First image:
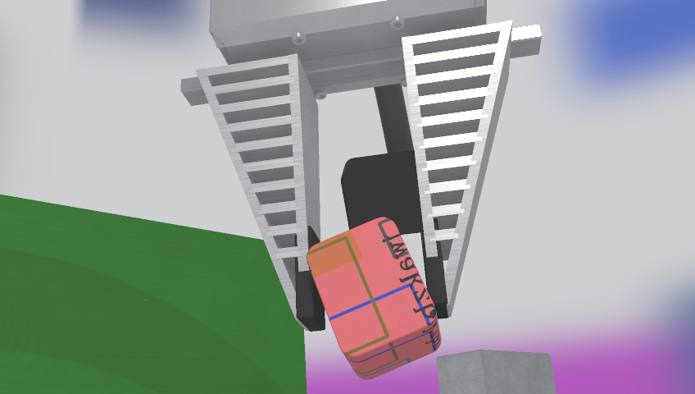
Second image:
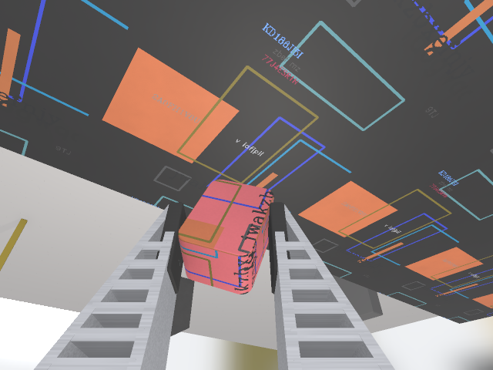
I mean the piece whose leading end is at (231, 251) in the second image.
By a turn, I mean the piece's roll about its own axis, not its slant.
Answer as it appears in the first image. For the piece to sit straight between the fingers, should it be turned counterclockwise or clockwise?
clockwise

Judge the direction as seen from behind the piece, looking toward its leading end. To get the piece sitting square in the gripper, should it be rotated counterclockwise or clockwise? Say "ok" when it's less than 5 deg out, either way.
counterclockwise

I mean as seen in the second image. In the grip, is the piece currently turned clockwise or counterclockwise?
clockwise

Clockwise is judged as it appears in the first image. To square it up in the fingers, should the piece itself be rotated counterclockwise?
no
